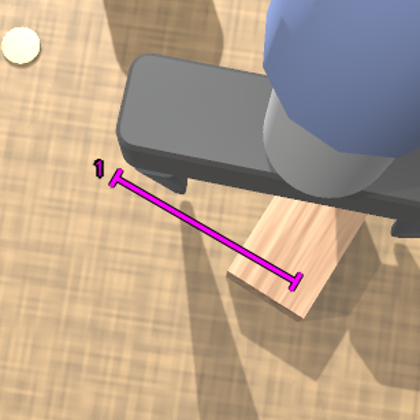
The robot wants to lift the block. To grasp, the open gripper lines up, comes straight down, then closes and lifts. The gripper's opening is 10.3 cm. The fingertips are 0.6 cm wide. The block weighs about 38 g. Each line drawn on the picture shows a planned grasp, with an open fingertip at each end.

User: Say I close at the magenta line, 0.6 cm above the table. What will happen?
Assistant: A finger hits the block on the way in.
